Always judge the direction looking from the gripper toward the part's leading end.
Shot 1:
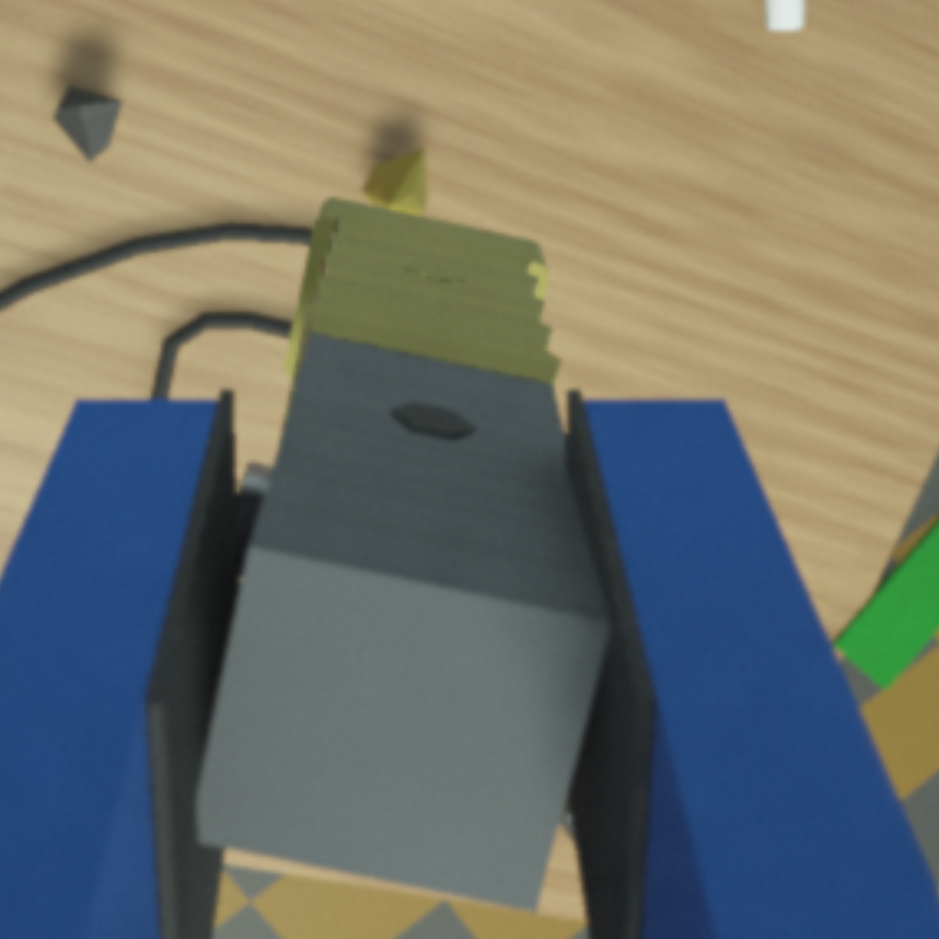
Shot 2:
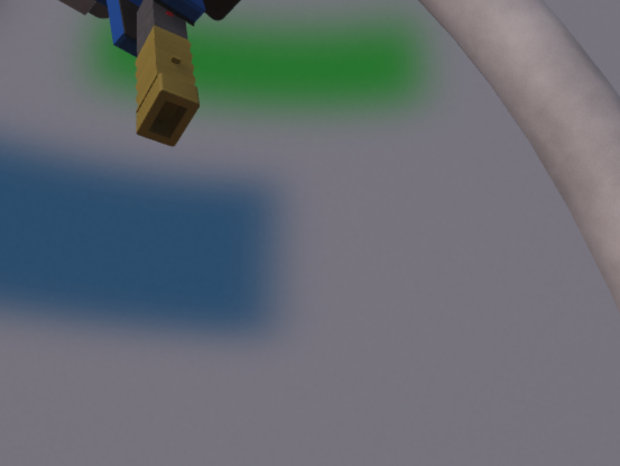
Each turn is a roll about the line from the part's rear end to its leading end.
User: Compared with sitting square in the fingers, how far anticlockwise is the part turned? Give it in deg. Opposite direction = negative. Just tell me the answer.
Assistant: -12
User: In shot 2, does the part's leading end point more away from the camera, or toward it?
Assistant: Toward
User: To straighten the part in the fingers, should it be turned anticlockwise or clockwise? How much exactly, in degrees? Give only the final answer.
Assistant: 12° anticlockwise
